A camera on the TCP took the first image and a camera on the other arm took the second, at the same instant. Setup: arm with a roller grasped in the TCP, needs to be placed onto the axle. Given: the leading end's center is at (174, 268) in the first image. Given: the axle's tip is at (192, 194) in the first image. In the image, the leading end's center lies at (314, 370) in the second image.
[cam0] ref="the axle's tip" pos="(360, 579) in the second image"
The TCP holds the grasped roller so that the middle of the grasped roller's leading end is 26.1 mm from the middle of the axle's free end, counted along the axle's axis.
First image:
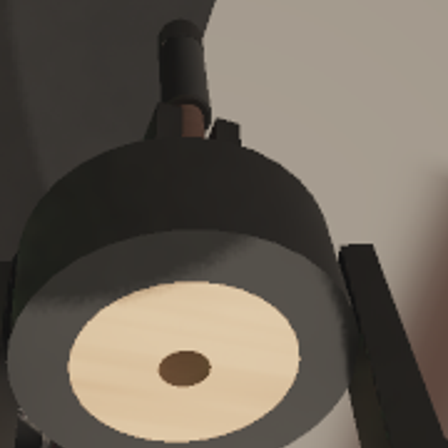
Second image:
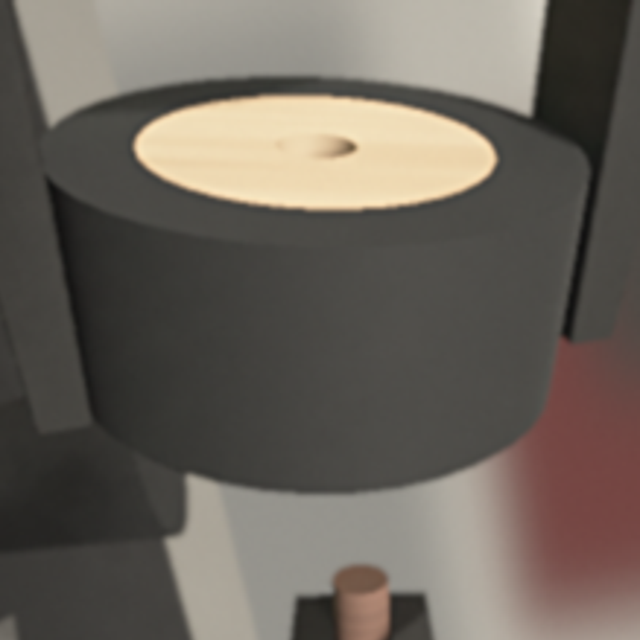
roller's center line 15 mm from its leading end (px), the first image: (181, 334)
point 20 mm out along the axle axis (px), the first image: (198, 255)
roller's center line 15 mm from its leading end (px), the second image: (315, 223)
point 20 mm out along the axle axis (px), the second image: (356, 424)
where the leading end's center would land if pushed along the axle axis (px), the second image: (325, 578)
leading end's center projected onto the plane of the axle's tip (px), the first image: (171, 186)
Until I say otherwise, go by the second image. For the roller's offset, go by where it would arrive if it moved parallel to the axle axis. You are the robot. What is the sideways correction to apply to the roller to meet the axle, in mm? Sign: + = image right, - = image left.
+4.3 mm
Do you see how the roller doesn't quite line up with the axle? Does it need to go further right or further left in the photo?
It needs to go further right.
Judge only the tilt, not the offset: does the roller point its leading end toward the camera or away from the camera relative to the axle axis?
away
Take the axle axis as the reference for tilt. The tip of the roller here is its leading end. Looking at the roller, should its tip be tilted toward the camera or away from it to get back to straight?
toward
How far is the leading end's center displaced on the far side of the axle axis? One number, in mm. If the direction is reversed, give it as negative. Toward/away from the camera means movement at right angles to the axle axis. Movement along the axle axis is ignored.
0.4
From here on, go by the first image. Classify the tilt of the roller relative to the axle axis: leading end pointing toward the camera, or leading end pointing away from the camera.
toward
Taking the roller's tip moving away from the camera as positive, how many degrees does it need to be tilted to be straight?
5.5°
